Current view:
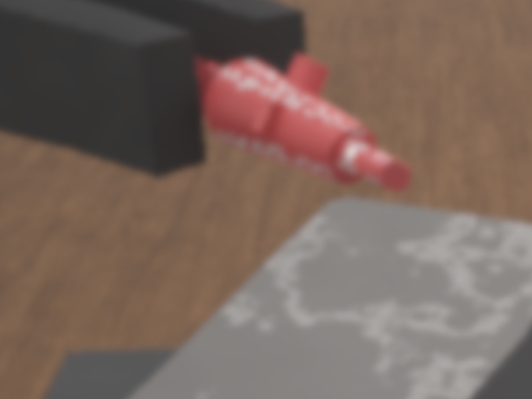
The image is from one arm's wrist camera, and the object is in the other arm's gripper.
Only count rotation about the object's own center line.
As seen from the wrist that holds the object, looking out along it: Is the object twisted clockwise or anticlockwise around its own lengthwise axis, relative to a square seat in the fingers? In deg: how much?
31 deg anticlockwise

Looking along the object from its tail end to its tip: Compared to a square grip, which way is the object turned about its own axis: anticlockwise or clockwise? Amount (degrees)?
31 deg anticlockwise
